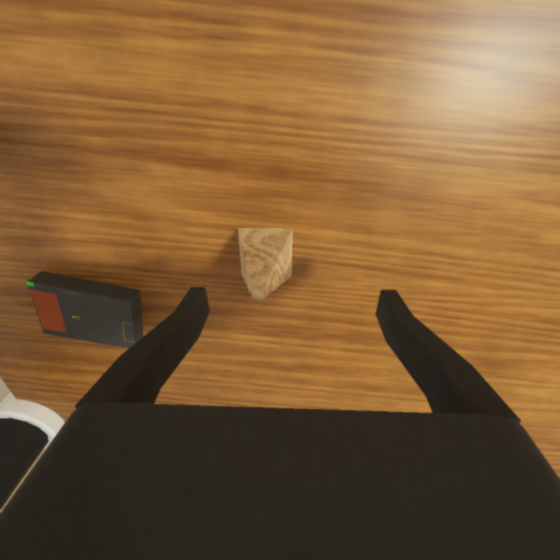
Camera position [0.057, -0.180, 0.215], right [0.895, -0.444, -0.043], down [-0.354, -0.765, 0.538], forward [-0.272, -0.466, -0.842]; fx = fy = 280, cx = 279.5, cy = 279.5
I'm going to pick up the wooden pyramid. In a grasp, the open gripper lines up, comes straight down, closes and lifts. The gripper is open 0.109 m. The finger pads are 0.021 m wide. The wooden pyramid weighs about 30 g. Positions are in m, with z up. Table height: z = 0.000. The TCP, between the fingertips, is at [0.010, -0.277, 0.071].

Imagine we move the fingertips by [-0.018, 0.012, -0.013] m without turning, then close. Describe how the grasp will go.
It's held firmly, and lifts cleanly.

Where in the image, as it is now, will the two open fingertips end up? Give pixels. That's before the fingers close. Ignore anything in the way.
[180, 284] and [340, 287]

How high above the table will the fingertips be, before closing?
0.058 m

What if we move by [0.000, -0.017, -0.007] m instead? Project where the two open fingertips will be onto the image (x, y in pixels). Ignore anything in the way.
[224, 311] and [382, 314]

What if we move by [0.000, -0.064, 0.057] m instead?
[244, 438] and [434, 445]

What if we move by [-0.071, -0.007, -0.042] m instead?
[157, 304] and [284, 306]

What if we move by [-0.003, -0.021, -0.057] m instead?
[236, 279] and [364, 281]

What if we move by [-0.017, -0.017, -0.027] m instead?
[211, 302] and [353, 304]

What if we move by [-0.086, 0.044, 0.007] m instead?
[54, 300] and [223, 303]

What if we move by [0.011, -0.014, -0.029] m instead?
[240, 286] and [387, 288]
